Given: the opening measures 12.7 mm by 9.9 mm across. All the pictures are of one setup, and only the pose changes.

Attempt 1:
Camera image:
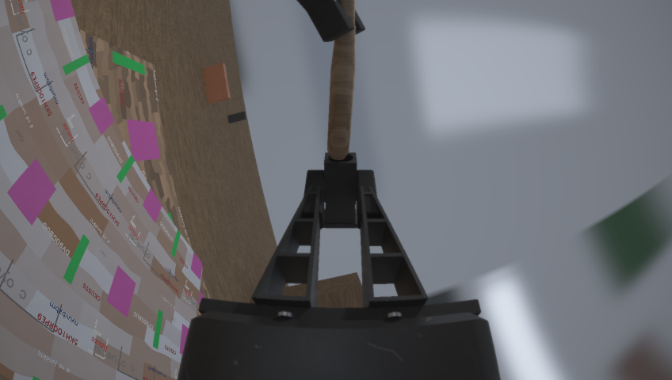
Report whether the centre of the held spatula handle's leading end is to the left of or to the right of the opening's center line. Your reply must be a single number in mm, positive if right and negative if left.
-1.4

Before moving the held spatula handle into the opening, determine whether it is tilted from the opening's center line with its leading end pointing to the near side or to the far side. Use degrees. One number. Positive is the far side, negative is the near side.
0.3

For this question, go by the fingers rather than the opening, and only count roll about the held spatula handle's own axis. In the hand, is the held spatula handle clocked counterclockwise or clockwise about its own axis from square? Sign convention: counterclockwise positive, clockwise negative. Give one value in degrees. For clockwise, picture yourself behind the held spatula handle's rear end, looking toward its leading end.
20.7

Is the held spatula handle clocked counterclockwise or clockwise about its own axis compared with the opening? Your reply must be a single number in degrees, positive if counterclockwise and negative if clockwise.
0.4

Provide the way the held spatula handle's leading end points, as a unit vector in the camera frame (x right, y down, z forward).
[-0.05, 0.85, 0.52]

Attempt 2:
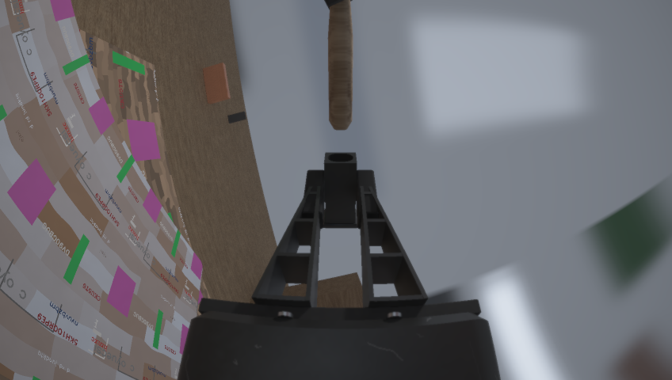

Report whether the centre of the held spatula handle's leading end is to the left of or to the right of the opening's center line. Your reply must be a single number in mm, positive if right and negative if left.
0.0

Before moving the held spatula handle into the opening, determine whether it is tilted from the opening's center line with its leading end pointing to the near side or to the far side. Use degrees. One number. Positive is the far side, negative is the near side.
0.0

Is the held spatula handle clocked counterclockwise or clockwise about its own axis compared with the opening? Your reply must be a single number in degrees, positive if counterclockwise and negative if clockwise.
0.0

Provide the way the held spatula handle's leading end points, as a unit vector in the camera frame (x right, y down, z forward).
[0.01, 0.85, 0.52]

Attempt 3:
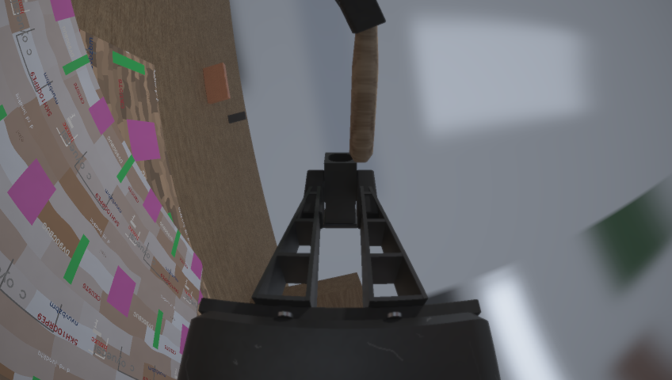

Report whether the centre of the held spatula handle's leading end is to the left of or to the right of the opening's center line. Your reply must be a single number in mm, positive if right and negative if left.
9.6

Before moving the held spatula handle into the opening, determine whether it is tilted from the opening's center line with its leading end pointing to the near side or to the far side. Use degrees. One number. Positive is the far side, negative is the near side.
0.6

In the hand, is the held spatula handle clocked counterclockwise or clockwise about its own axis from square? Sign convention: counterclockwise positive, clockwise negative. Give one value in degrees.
0.0

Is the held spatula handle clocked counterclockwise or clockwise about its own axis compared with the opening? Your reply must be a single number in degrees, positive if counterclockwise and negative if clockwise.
0.0

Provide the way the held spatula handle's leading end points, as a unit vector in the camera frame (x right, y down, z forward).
[-0.01, 0.85, 0.53]

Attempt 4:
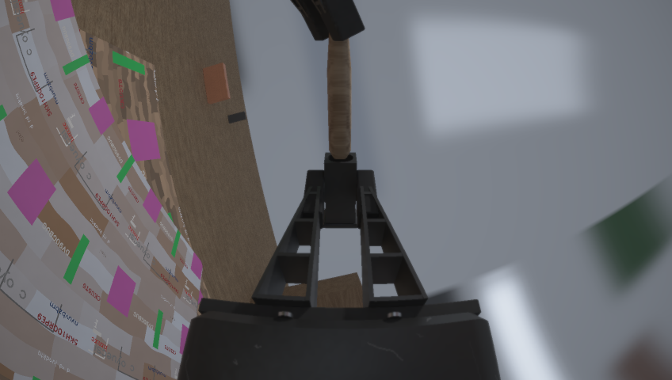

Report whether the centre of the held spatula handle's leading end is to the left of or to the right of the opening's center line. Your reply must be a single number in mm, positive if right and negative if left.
-0.2

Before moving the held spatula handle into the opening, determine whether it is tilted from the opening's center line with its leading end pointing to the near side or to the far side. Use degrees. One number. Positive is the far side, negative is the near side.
0.2

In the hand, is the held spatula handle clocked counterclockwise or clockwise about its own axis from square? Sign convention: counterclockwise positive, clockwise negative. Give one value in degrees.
-27.8

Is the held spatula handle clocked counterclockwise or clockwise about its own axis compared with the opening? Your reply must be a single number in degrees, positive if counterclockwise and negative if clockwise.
0.0

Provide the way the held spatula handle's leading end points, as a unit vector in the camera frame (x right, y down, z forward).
[0.01, 0.85, 0.52]

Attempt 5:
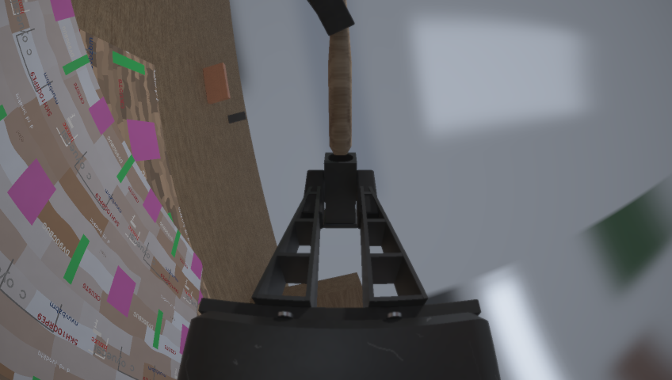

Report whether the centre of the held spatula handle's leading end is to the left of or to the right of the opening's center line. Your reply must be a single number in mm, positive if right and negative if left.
0.0

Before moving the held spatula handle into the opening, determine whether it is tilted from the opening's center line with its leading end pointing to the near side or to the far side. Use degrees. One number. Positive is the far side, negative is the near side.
-7.2

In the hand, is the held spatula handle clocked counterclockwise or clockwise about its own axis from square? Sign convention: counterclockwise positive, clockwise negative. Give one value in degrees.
0.0

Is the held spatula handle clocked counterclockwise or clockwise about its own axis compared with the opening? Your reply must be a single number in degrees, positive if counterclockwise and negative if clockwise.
2.1

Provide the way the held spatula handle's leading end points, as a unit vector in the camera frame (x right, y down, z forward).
[0.01, 0.91, 0.41]

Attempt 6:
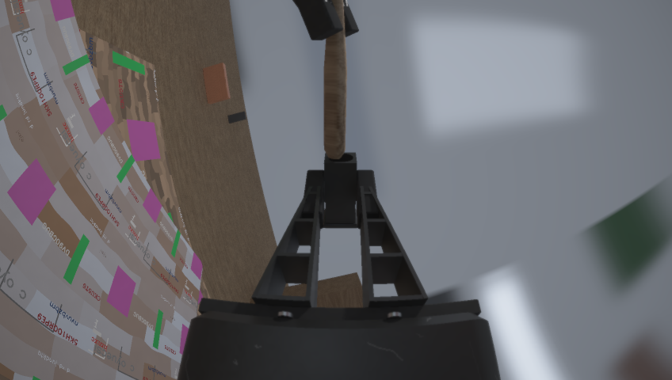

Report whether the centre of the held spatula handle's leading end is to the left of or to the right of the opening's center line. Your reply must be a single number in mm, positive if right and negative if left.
-3.0

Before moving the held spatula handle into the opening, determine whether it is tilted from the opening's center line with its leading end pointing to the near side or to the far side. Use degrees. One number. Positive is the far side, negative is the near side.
-1.9

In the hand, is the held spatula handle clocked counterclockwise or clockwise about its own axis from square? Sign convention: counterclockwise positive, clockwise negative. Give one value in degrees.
-0.8

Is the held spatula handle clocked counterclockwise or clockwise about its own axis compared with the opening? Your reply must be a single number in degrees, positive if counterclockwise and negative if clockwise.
-29.1

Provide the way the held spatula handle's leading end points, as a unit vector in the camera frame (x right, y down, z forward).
[-0.01, 0.87, 0.49]

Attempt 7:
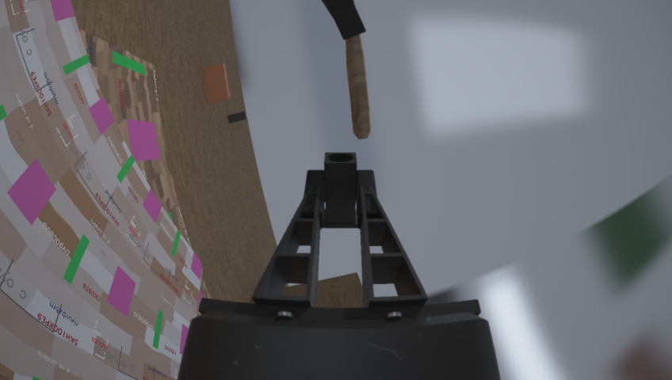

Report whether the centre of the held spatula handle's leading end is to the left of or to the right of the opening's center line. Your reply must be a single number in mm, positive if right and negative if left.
11.6

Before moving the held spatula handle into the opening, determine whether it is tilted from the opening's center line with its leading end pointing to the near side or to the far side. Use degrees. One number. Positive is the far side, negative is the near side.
-3.9

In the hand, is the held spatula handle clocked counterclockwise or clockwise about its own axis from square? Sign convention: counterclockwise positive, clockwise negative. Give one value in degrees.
31.7

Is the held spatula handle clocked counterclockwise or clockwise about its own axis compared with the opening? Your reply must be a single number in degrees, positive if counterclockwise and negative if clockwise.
31.5

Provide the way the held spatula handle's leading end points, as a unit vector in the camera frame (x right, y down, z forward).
[0.11, 0.88, 0.45]

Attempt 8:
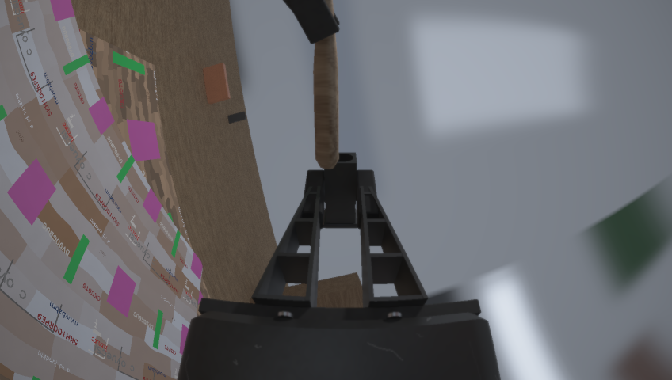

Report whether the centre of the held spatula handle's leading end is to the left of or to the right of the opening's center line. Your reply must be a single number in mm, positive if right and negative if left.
-6.3

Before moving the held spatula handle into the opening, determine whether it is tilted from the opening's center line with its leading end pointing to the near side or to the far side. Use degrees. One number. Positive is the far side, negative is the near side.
-8.3

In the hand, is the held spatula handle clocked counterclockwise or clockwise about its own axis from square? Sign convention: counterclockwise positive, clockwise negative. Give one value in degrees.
-23.2

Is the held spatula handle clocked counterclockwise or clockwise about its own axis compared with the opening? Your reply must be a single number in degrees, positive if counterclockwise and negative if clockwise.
-23.3

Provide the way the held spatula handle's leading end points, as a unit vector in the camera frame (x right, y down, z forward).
[0.01, 0.92, 0.39]
